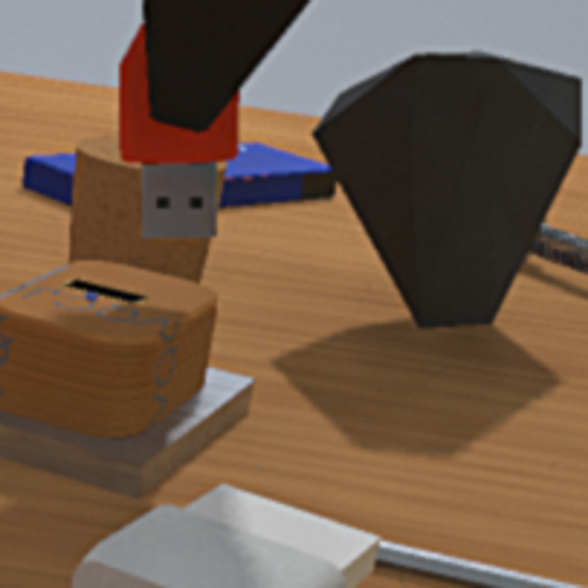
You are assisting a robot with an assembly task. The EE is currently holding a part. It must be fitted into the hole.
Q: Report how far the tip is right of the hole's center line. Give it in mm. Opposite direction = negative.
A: 10.5
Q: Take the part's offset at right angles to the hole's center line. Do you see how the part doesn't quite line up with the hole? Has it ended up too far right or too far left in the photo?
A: It's ended up too far right.
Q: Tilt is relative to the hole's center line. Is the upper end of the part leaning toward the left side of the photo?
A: Yes
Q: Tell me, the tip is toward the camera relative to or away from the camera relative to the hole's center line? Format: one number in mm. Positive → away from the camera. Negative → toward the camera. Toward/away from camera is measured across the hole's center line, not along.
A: 1.6
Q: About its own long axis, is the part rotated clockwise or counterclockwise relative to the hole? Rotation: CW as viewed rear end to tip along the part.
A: counterclockwise
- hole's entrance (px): (105, 291)
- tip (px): (178, 236)
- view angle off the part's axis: 79°
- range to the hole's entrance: 26.2 cm
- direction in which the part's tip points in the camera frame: [0.03, 0.92, 0.40]
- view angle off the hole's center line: 74°
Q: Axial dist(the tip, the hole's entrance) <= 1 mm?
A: no
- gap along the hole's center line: 10.2 mm
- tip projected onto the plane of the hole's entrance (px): (168, 297)
